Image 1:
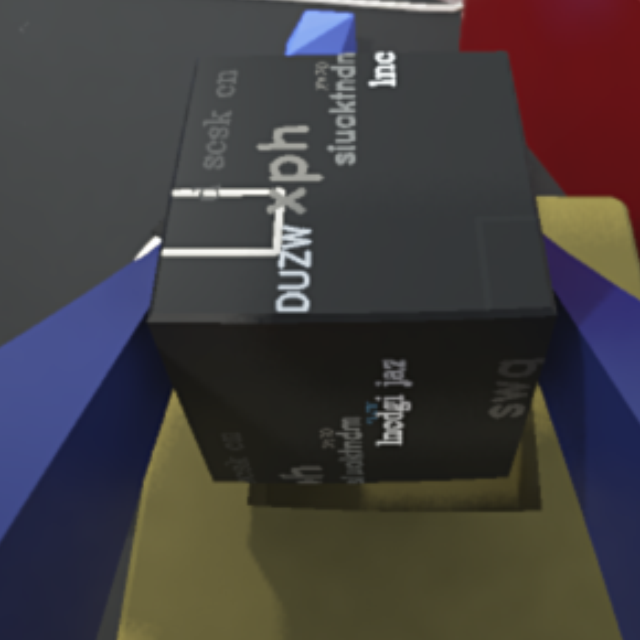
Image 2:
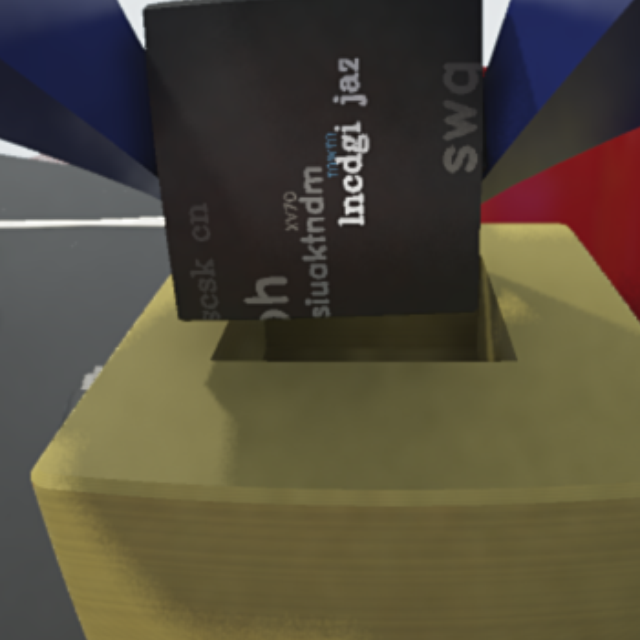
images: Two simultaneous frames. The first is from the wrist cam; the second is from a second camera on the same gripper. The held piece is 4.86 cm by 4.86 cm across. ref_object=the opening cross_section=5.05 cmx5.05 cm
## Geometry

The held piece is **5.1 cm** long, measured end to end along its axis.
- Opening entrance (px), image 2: [367, 300]
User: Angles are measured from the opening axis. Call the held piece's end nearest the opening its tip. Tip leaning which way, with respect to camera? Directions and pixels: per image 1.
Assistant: Away from the camera.
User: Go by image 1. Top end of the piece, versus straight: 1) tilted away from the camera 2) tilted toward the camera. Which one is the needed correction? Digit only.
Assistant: 1
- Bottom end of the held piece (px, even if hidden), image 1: [359, 359]
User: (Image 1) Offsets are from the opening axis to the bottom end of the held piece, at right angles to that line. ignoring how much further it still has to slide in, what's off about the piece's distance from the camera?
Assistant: it's too far
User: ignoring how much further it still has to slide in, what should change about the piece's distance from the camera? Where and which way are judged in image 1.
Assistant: make it closer
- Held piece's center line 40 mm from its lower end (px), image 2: [320, 50]
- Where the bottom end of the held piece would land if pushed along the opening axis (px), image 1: [359, 381]
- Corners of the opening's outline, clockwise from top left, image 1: [273, 277], [520, 282], [542, 510], [246, 505]
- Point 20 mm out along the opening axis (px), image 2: [365, 199]
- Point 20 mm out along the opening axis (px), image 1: [399, 326]
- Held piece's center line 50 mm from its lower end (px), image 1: [351, 170]
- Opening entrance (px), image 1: [396, 387]
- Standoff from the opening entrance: 7.5 mm
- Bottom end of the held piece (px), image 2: [331, 261]
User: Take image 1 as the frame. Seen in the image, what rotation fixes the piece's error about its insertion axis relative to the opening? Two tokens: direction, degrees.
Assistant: clockwise 2.4
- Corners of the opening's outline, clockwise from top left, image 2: [259, 256], [481, 255], [518, 361], [209, 360]
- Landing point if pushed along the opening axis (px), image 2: [332, 298]
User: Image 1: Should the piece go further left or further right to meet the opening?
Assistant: right
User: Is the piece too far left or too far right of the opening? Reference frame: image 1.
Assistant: left
